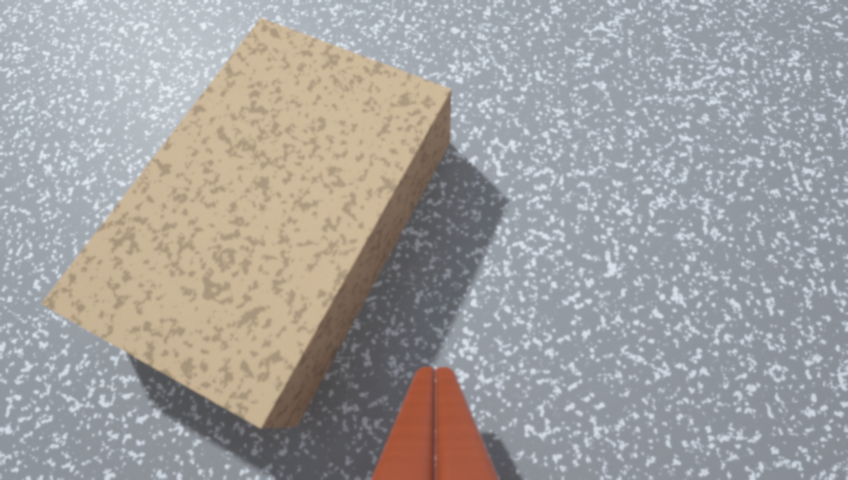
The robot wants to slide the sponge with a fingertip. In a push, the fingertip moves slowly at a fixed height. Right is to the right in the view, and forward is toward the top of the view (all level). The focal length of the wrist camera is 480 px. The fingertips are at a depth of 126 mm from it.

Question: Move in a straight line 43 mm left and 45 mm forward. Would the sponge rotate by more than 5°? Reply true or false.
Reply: false

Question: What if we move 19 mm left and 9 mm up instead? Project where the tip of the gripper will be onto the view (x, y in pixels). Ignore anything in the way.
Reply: (359, 370)

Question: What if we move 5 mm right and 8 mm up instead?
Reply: (456, 370)

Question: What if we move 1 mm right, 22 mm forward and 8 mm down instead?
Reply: (440, 300)

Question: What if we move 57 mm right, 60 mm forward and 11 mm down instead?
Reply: (611, 185)

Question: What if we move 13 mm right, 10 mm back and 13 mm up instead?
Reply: (492, 414)
